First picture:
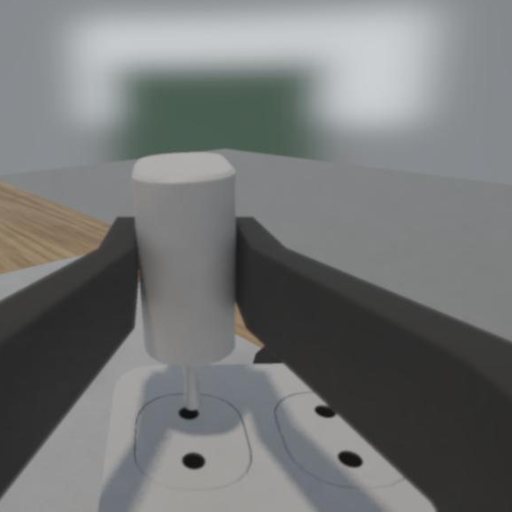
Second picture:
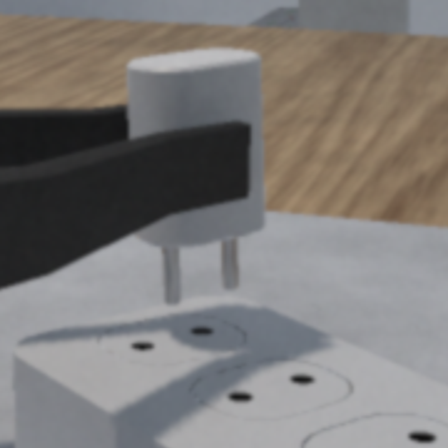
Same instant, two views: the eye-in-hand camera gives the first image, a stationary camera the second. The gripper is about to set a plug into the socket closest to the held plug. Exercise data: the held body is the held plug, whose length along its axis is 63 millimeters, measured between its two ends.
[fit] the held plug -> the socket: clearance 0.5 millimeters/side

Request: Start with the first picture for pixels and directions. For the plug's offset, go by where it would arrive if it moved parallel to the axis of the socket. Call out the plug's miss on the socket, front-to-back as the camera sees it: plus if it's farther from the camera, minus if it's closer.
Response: +9.2 mm
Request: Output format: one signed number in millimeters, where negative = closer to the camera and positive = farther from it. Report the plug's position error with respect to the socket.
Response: 9.2
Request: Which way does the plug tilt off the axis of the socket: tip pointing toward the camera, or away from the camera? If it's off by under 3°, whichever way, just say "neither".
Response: neither
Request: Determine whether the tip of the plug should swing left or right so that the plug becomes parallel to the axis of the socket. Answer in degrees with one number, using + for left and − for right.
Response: 2.3
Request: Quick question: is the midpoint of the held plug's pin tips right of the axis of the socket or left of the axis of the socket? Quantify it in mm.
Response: Left, 0.5 mm
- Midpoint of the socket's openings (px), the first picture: (190, 435)
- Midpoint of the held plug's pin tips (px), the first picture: (189, 384)
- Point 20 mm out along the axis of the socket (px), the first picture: (191, 372)
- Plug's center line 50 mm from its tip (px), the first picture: (183, 214)
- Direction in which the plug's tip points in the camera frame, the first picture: [0.06, 0.94, 0.35]
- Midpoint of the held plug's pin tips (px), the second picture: (202, 295)
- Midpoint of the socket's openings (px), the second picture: (172, 338)
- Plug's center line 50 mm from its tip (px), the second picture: (195, 107)
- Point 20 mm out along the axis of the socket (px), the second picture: (173, 264)
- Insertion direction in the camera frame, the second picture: [0.00, 0.99, 0.17]
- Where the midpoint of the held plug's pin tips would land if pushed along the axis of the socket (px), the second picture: (201, 331)
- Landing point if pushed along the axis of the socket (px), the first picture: (189, 413)
